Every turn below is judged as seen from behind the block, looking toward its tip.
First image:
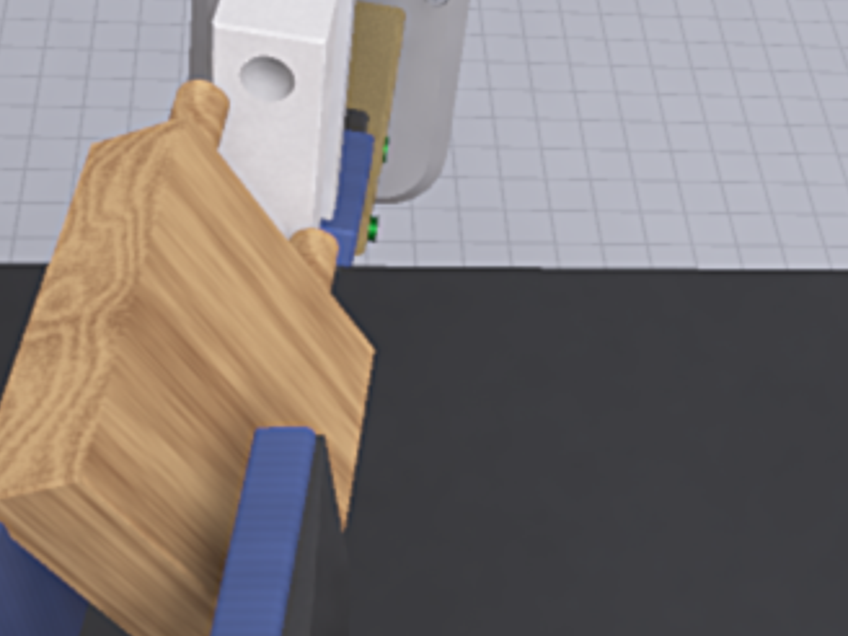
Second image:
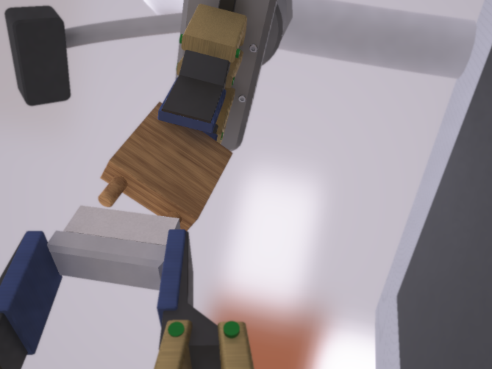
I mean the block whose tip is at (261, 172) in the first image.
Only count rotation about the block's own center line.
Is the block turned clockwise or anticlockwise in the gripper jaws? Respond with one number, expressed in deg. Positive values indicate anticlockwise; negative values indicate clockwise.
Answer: 21

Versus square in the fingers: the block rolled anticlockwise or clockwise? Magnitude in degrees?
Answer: Anticlockwise, 21°
